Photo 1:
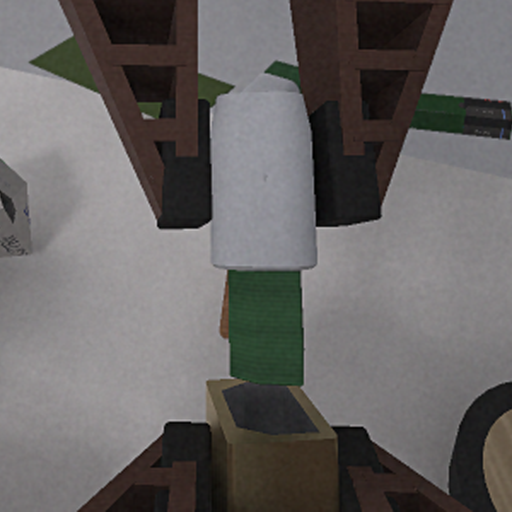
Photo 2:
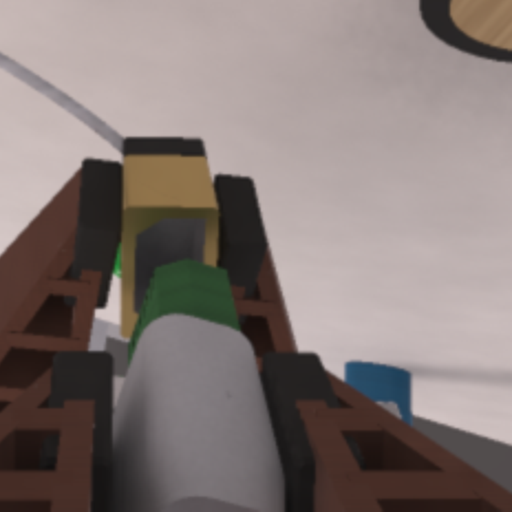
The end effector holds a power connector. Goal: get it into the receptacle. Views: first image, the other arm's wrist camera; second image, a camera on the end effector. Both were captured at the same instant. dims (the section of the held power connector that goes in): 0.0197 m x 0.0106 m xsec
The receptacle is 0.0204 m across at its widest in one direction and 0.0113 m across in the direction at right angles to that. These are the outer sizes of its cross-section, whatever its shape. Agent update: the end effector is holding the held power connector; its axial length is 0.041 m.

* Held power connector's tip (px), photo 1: (269, 365)
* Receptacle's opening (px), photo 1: (264, 405)
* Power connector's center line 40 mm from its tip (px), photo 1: (261, 108)
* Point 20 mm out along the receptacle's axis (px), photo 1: (261, 270)
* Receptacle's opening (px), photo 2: (168, 274)
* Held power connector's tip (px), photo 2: (173, 314)
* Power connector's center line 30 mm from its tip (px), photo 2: (192, 485)
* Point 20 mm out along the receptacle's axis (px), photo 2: (177, 369)
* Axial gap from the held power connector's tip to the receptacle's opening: 6.5 mm
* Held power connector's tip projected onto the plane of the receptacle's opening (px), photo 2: (170, 286)
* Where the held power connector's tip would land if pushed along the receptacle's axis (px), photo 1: (270, 411)
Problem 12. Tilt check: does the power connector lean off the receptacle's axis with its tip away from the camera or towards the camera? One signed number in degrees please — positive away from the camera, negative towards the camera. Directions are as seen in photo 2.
+3
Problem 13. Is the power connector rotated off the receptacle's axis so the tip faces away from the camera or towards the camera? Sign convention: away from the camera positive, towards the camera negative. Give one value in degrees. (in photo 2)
+3
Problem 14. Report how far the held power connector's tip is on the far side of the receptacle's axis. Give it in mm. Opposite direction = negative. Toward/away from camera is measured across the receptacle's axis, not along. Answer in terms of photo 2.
+2.3
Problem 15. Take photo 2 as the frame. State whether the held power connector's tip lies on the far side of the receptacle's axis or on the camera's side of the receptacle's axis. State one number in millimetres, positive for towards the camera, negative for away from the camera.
-2.3
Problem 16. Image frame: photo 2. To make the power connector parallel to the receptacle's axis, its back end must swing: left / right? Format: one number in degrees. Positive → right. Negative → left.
0
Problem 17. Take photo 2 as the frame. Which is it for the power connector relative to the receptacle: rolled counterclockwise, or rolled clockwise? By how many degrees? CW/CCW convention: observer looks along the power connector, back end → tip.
Clockwise, 17°
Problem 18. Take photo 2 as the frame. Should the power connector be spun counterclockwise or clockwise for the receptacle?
Counterclockwise
